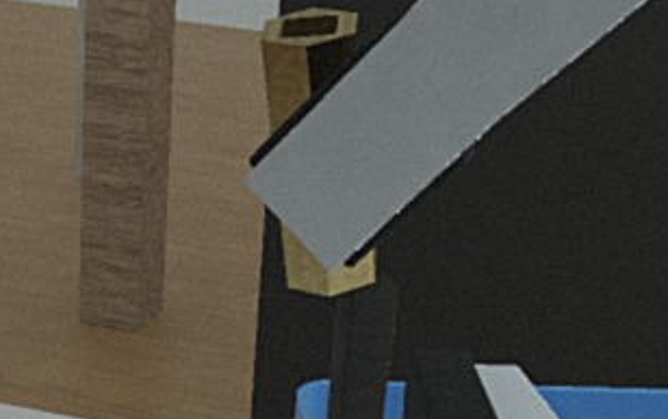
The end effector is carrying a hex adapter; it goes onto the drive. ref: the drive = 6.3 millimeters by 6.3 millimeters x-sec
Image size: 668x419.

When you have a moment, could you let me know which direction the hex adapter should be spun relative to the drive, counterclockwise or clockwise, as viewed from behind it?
Counterclockwise
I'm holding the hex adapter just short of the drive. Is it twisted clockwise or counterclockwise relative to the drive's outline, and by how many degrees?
Clockwise, 19 degrees.
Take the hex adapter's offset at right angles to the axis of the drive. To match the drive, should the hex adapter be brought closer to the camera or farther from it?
Farther
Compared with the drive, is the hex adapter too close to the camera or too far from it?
Too close
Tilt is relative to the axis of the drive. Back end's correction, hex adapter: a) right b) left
a
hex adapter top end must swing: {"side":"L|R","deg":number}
{"side":"R","deg":9}
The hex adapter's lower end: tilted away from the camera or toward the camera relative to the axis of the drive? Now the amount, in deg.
Away, 10 deg
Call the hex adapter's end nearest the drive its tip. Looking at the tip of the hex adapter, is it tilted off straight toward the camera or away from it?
Away
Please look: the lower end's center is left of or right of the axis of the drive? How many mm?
Left, 4.7 mm
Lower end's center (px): (332, 274)
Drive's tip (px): (368, 280)
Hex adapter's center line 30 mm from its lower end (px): (311, 51)
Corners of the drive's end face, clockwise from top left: (338, 272), (383, 272), (398, 288), (352, 289)
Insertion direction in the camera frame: [-0.06, 0.90, 0.43]
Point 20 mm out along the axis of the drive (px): (383, 130)
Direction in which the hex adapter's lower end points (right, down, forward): [0.12, 0.82, 0.56]
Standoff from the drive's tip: 1.5 mm
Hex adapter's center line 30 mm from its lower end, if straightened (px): (353, 39)
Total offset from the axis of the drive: 5.6 mm
